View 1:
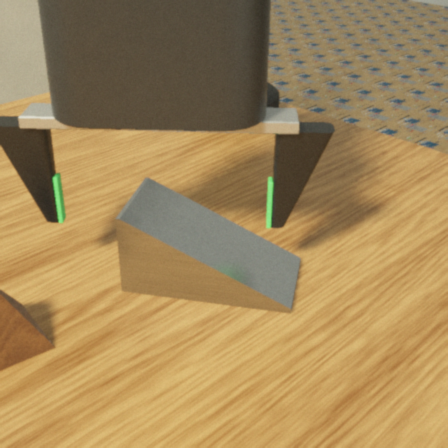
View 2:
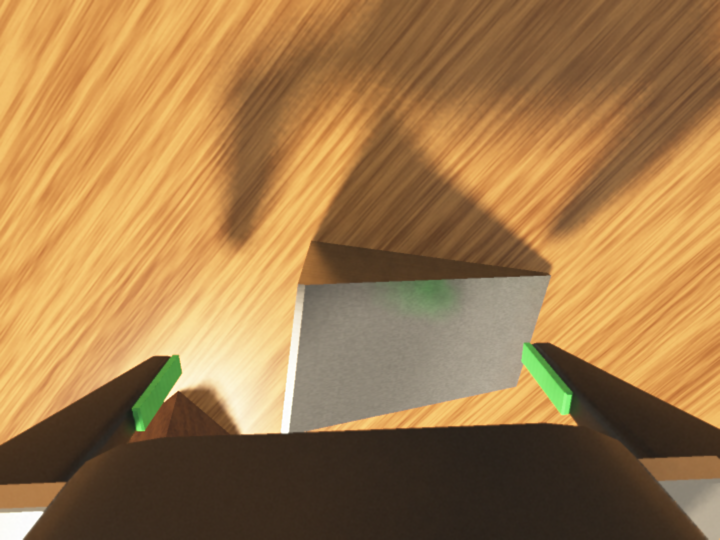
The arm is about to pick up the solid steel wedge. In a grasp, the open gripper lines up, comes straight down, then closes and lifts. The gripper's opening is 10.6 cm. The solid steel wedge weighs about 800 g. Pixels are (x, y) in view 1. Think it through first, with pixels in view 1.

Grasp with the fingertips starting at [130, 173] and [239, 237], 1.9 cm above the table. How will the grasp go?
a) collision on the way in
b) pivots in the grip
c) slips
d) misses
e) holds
Way in: a finger hits the solid steel wedge at [235, 239].
Answer: a
